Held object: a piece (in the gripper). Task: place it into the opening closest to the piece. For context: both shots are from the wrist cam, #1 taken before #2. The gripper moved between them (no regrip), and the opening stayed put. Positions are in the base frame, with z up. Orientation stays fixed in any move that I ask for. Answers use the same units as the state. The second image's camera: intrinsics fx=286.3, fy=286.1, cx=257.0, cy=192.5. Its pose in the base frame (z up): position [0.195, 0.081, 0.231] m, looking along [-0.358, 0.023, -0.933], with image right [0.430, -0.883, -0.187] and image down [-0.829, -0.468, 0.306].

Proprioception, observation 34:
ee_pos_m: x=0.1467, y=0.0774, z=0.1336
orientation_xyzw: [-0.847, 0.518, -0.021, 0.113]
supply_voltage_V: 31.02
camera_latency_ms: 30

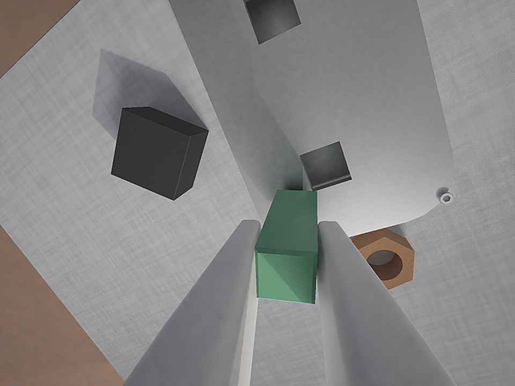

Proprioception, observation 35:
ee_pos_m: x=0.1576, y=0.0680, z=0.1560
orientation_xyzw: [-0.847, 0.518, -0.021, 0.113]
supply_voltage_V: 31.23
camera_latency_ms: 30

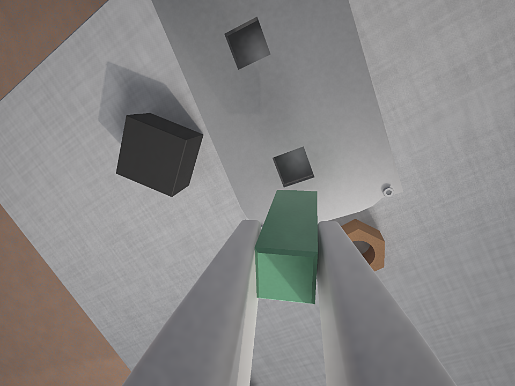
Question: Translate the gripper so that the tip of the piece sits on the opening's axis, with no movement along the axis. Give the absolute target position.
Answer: x=0.1642, y=0.0751, z=0.1560
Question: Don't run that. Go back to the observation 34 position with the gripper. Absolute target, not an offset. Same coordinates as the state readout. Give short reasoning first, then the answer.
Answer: Now at x=0.1576, y=0.0680, z=0.1560
Move by x=-0.0109, y=0.0094, z=-0.0224
x: 0.1576 - 0.0109 = 0.1467
y: 0.0680 + 0.0094 = 0.0774
z: 0.1560 - 0.0224 = 0.1336
Final answer: x=0.1467, y=0.0774, z=0.1336
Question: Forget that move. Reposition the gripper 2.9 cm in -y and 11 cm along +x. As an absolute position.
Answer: x=0.2676, y=0.0390, z=0.1560
